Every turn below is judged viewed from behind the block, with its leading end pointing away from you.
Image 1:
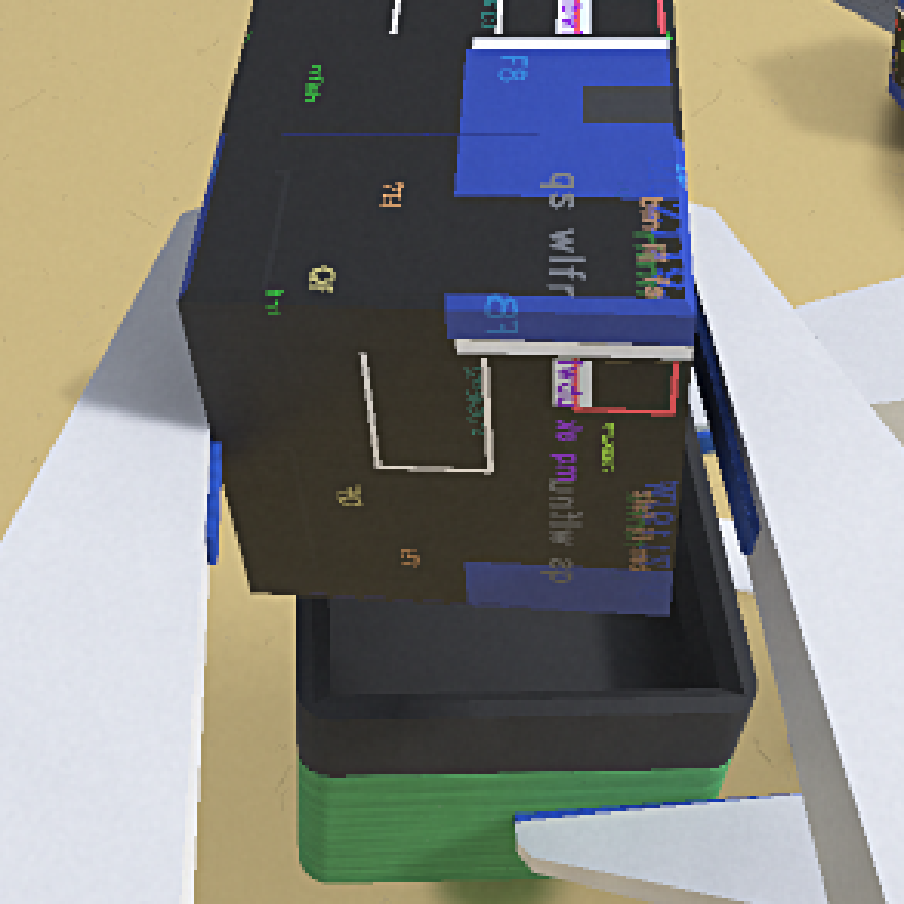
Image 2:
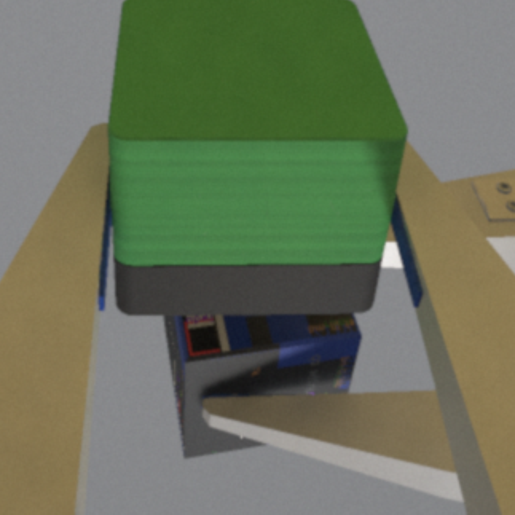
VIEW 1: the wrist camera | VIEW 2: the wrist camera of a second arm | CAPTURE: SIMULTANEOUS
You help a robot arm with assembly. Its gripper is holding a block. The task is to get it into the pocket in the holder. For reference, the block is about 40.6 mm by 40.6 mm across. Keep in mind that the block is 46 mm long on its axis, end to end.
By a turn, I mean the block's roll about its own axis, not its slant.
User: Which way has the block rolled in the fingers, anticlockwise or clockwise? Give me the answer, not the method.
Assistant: clockwise
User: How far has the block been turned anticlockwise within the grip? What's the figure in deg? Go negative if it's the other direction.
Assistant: -8
